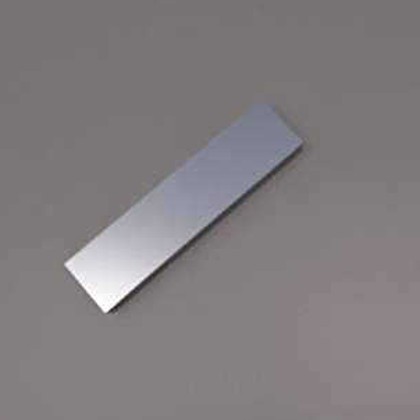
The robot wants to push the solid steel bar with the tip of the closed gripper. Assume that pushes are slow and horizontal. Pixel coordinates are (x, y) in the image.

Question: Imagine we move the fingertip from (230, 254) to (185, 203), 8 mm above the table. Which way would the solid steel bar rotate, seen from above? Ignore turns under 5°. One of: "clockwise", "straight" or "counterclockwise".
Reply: straight
